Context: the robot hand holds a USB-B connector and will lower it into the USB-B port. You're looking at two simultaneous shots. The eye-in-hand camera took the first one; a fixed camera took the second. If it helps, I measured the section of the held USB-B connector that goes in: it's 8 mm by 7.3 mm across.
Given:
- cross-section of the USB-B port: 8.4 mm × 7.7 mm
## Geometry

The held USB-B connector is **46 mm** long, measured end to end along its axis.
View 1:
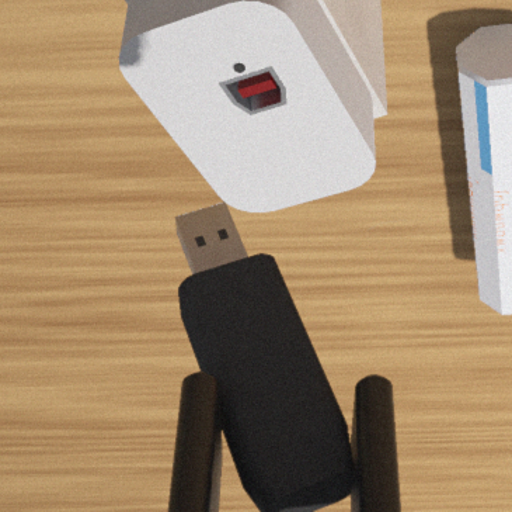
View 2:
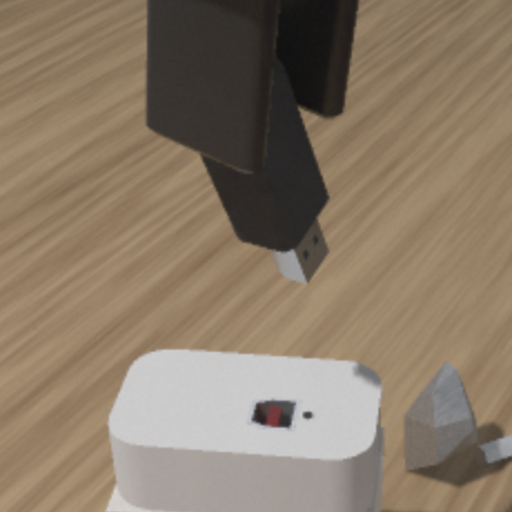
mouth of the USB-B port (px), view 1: (256, 92)
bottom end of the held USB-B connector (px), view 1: (200, 221)
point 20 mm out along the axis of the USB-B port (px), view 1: (252, 181)
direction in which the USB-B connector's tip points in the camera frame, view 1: [-0.37, -0.73, 0.57]
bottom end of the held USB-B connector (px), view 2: (301, 264)
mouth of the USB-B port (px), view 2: (273, 413)
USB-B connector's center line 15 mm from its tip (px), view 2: (278, 205)
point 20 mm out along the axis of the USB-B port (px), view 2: (270, 326)
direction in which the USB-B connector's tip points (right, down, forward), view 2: [0.24, 0.54, 0.81]
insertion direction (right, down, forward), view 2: [-0.01, 0.77, 0.63]
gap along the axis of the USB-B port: 30.0 mm
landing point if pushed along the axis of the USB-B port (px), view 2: (303, 397)
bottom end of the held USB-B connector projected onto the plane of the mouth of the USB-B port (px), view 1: (213, 83)
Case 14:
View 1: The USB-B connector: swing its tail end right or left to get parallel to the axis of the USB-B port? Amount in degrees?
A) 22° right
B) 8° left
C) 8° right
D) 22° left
D
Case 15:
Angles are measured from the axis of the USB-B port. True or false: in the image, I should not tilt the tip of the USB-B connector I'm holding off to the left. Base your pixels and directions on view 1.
True
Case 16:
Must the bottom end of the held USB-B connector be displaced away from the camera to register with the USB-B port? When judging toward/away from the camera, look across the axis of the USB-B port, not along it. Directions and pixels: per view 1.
yes
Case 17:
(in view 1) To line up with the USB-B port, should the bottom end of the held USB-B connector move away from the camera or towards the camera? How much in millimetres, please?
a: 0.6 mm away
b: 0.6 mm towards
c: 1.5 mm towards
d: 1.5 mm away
d
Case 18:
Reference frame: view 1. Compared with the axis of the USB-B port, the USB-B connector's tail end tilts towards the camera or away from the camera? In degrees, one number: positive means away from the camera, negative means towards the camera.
2
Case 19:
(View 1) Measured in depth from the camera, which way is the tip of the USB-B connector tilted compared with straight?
Toward the camera
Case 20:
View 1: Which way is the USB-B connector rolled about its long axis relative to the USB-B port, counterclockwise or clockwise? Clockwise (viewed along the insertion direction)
clockwise
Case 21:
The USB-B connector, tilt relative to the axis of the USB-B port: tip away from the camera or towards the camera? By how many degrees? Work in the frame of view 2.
17° away
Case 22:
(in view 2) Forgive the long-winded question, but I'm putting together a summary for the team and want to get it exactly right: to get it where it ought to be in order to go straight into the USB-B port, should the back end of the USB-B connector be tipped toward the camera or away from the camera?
Away
